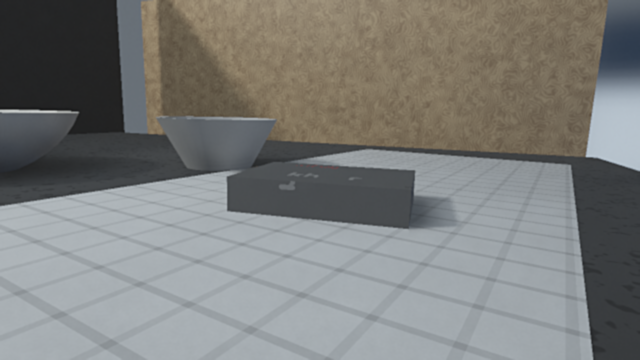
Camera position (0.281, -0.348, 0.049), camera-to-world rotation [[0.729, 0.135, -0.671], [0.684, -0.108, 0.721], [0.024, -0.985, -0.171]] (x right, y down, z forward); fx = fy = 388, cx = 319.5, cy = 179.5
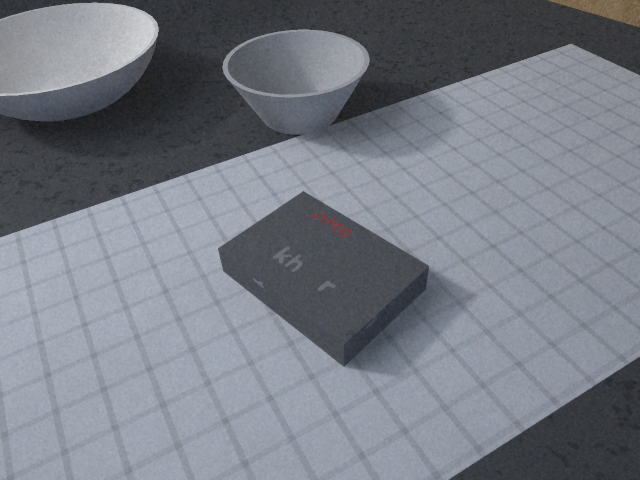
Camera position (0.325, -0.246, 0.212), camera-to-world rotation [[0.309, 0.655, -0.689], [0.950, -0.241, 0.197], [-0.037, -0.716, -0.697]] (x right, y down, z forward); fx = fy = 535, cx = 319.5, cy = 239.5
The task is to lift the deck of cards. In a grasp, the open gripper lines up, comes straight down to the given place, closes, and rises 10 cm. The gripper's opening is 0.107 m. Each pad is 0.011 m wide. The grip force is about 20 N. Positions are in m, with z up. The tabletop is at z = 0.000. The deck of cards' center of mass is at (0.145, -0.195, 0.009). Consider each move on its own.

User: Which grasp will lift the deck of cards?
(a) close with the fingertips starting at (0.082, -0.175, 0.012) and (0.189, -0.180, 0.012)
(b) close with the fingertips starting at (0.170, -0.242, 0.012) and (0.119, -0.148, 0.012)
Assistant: (b)

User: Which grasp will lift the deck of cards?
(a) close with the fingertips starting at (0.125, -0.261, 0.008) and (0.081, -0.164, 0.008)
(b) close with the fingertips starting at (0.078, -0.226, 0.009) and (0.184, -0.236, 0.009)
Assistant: (a)

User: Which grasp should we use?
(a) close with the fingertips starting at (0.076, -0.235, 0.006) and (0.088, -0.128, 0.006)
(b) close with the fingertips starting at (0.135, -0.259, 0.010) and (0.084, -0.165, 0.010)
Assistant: (b)

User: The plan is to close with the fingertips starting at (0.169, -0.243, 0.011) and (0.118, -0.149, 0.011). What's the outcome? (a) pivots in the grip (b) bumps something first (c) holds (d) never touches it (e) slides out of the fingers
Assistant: c

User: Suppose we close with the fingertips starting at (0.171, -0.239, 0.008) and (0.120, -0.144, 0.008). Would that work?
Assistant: Yes.

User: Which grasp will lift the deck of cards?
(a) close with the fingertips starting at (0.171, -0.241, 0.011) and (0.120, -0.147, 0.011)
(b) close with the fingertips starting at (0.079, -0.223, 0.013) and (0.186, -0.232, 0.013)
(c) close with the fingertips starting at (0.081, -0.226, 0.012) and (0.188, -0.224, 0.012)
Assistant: (a)
